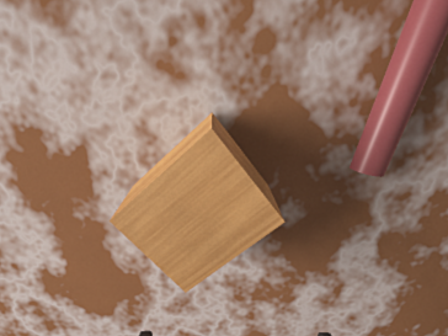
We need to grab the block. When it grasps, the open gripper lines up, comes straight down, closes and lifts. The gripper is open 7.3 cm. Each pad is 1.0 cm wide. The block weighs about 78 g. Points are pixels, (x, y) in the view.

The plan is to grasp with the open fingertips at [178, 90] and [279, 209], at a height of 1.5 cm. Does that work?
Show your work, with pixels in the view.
Way in: clear.
The fingers overlap it by 3.5 cm from their tips.
Width at the pads: 4.6 cm
Once gripped, the pads press on it head-on.
Weight: about 78 g
Center of mass: [199, 200], 2.6 cm horizontally from the middle of where it's gripped
The pads can hold that.
Answer: Yes
